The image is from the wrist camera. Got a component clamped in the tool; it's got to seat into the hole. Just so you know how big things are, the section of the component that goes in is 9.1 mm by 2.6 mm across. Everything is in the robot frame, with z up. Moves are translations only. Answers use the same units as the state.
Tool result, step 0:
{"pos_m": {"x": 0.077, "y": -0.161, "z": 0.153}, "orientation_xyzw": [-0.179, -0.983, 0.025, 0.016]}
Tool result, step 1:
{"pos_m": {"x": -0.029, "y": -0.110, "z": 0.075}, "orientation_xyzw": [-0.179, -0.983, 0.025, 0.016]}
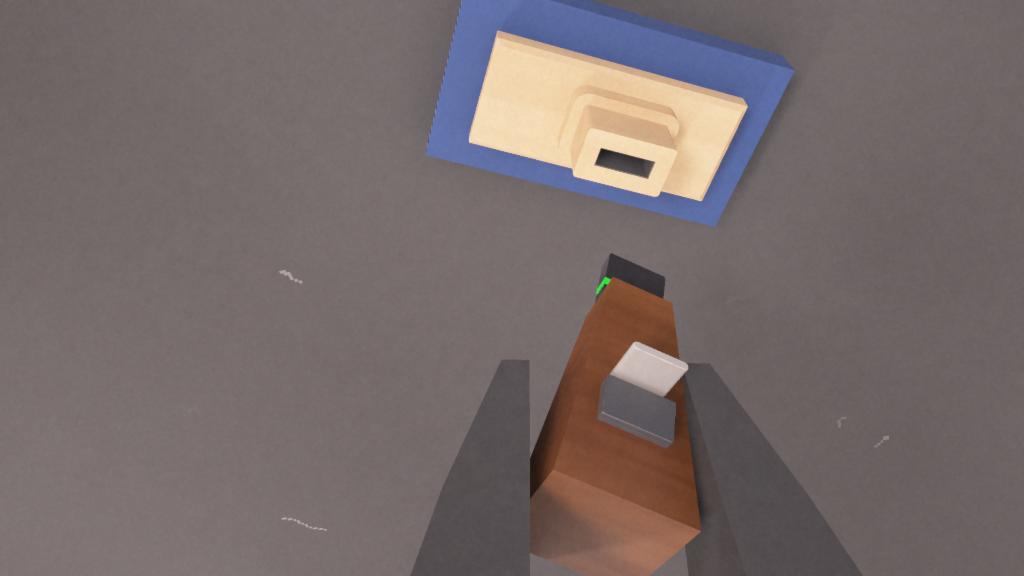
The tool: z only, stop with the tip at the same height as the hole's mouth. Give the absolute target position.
{"x": -0.029, "y": -0.110, "z": 0.049}

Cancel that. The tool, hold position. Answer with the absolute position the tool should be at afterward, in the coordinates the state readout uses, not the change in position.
{"x": -0.029, "y": -0.110, "z": 0.075}

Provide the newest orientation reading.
[-0.179, -0.983, 0.025, 0.016]
